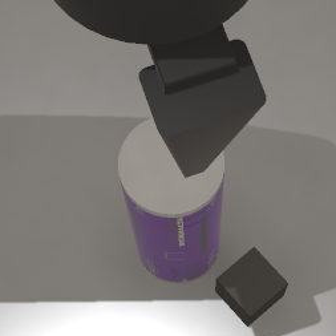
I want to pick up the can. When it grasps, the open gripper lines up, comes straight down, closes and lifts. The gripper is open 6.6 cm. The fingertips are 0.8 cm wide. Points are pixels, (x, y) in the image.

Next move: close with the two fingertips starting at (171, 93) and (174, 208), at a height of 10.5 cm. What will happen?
A finger hits the can on the way in.
